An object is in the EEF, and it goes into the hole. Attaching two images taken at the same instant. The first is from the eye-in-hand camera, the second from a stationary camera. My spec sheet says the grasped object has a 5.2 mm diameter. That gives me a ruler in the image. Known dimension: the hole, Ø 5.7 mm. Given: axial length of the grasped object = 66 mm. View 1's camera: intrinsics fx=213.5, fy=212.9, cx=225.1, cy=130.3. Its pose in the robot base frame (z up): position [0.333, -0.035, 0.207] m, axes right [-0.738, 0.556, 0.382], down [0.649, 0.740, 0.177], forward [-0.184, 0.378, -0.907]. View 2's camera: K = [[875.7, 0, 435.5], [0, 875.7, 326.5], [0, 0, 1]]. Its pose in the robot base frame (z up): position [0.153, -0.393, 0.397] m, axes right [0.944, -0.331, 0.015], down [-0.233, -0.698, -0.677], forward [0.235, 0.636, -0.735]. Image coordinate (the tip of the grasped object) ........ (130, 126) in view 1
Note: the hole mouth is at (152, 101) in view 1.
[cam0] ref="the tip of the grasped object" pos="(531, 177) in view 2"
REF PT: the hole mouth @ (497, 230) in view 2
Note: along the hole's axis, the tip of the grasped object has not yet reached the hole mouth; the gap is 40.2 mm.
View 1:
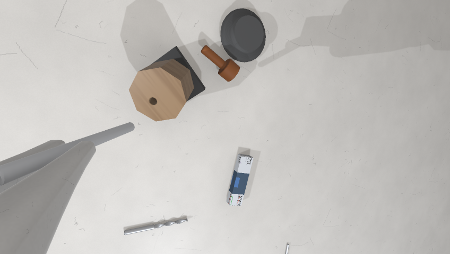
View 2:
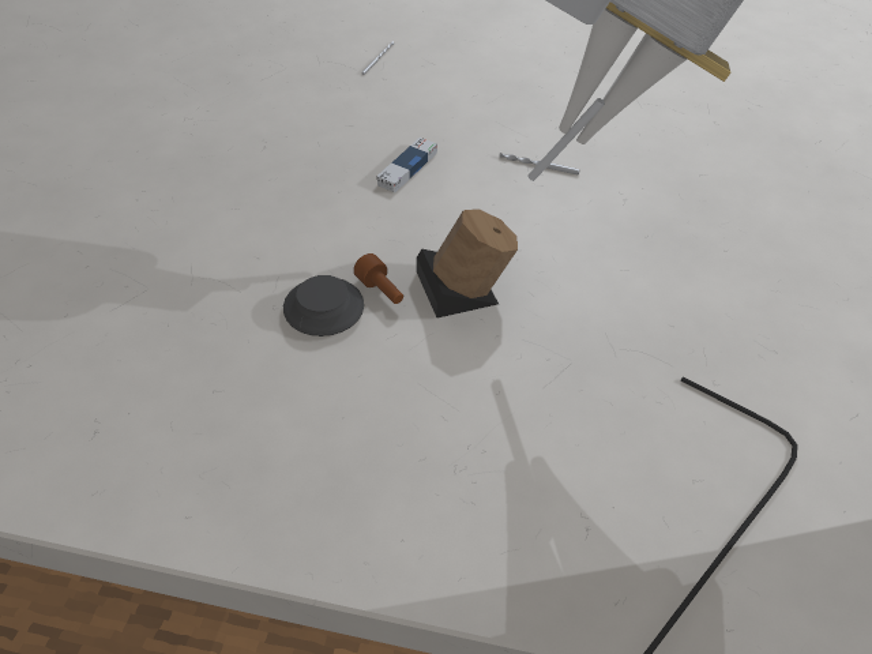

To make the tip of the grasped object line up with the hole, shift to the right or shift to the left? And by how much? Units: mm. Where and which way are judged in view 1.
0.0 mm
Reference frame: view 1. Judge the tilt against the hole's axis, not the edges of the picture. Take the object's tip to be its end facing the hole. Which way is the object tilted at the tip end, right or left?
Right
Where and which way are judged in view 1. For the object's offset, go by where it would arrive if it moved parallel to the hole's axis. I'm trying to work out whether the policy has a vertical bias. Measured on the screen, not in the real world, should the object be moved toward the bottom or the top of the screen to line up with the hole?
Top
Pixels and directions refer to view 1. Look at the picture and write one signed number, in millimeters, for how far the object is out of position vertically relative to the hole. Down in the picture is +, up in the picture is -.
+1.2 mm
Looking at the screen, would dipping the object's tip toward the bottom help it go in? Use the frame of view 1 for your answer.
No
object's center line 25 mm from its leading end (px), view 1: (100, 138)
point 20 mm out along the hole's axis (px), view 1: (143, 111)
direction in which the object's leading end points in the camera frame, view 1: [0.12, -0.23, 0.97]
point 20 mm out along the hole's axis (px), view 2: (513, 205)
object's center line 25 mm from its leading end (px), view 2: (556, 150)
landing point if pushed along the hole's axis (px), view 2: (497, 229)
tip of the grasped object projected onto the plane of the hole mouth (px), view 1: (153, 102)
